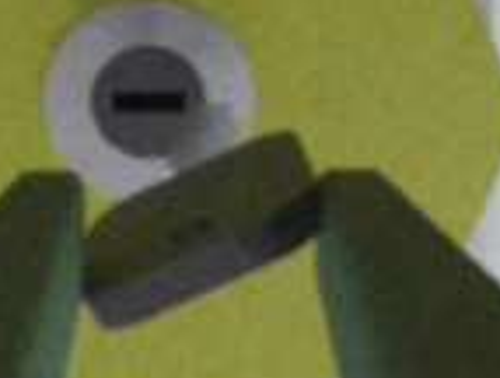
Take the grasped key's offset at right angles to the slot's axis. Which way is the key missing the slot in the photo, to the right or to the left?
It's missing it to the right.
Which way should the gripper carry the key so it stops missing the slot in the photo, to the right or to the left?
It should carry it to the left.
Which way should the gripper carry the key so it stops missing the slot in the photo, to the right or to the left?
It should carry it to the left.
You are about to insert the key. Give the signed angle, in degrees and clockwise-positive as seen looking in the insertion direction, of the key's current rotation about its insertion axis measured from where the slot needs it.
-25°
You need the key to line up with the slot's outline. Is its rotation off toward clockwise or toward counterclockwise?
It's off toward counterclockwise.
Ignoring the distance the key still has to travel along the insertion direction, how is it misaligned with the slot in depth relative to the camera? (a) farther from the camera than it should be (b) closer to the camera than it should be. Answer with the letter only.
b
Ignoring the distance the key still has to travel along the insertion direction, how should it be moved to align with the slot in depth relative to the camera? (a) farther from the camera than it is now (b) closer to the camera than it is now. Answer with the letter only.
a
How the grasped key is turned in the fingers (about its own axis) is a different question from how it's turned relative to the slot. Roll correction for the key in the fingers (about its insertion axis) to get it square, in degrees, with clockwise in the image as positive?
25°
